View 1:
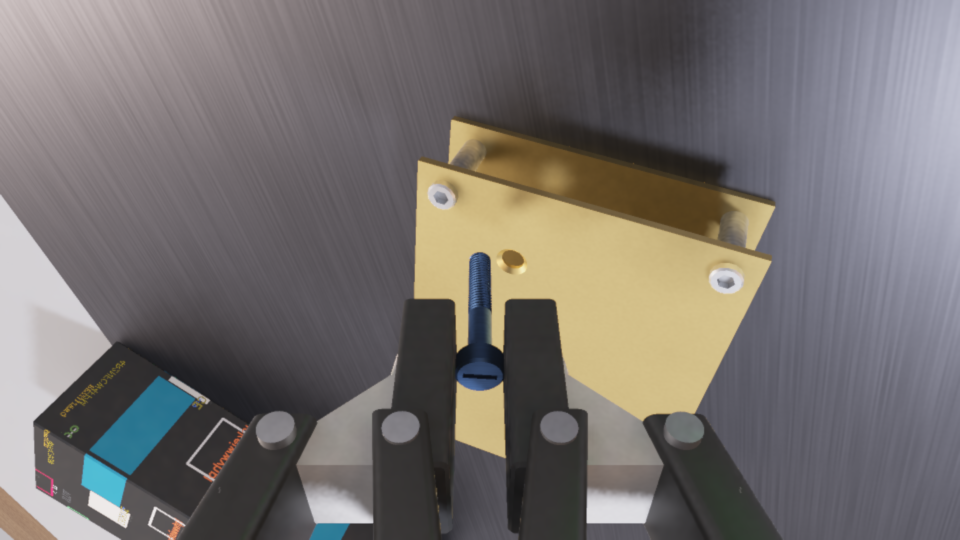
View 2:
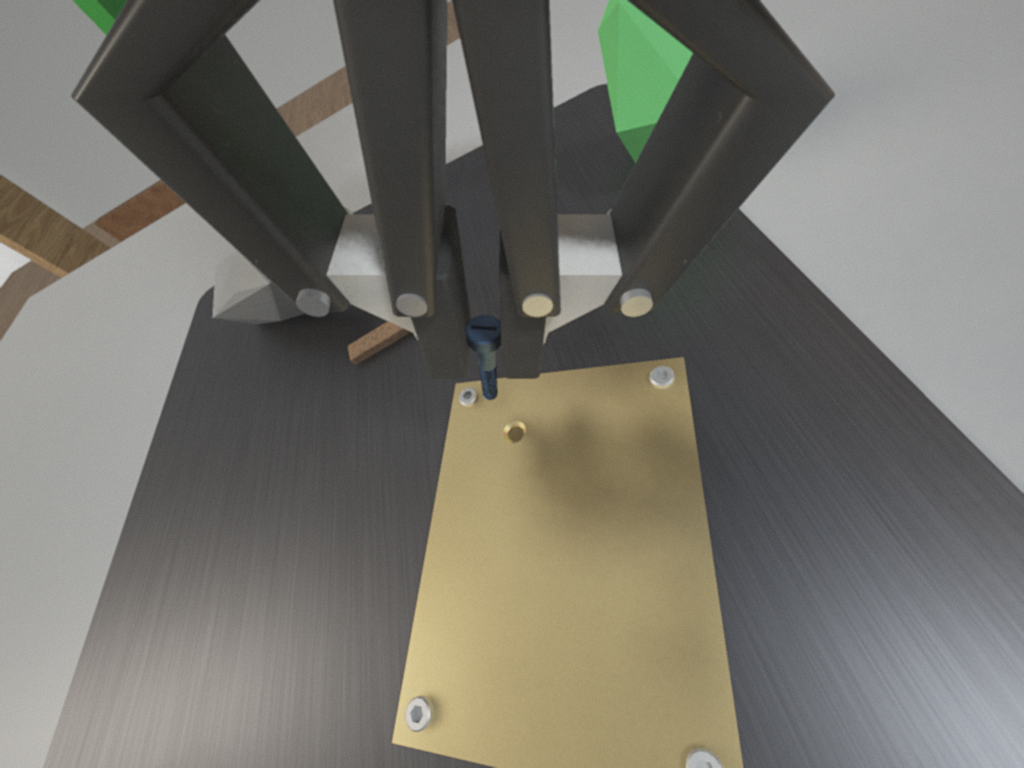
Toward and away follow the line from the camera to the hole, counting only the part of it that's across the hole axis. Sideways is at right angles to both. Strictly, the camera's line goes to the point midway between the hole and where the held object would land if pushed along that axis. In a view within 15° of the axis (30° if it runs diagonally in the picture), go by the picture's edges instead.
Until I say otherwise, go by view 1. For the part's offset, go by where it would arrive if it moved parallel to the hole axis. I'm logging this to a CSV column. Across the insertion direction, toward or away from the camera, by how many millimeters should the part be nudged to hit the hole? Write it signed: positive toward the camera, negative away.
-6

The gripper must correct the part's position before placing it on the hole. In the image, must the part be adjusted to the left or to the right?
To the right

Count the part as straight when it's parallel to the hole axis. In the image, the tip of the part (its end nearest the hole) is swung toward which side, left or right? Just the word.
left

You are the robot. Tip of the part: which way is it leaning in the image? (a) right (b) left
b
